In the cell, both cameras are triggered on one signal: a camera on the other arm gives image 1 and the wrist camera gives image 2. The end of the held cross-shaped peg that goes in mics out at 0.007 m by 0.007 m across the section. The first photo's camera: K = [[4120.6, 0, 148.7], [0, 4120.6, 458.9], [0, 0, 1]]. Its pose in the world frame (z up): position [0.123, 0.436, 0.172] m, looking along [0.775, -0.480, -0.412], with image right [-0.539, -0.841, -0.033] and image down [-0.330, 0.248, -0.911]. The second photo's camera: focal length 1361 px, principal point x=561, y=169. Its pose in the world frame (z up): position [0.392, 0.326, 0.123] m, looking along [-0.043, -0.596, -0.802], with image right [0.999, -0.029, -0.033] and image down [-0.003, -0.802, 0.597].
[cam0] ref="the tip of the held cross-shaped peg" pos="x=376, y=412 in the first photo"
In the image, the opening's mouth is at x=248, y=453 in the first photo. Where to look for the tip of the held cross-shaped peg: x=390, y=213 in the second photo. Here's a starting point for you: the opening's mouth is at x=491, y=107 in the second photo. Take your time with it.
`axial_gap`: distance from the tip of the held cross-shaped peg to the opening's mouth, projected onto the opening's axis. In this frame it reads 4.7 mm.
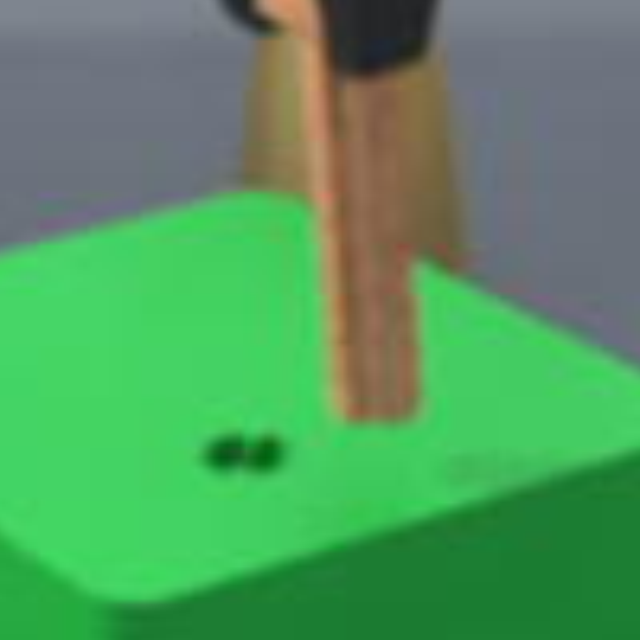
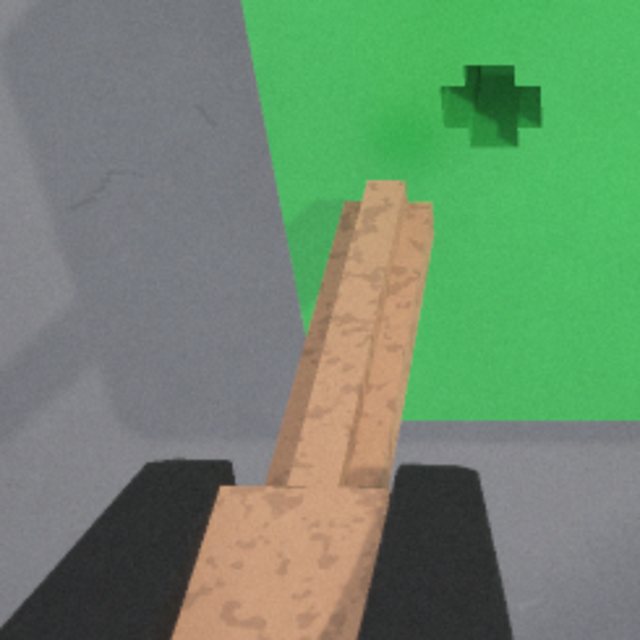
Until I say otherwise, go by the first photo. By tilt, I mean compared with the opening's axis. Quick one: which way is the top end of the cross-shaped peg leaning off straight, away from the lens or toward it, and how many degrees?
Toward the lens, 2°
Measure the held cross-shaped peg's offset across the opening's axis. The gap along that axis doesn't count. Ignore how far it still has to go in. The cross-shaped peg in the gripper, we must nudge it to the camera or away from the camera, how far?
Away from the camera, 2.8 mm.
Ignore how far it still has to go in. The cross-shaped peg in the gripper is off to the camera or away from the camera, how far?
To the camera, 2.8 mm.
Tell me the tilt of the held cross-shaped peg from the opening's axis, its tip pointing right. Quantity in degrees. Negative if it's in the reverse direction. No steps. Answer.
+3
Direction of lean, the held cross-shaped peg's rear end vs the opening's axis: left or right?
left
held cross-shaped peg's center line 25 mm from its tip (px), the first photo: x=353, y=125
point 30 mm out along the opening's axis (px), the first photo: x=239, y=109
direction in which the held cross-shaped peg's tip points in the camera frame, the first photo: [0.09, 0.90, 0.43]
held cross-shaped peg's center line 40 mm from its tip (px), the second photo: x=297, y=620
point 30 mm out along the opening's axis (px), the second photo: x=456, y=376
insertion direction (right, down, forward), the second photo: [0.03, -0.60, 0.80]
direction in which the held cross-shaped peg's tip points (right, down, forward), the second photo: [0.03, -0.54, 0.84]
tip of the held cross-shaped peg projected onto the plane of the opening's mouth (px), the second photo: x=398, y=178
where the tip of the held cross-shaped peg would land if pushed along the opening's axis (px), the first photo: x=376, y=465
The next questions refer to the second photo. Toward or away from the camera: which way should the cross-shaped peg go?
Toward the camera
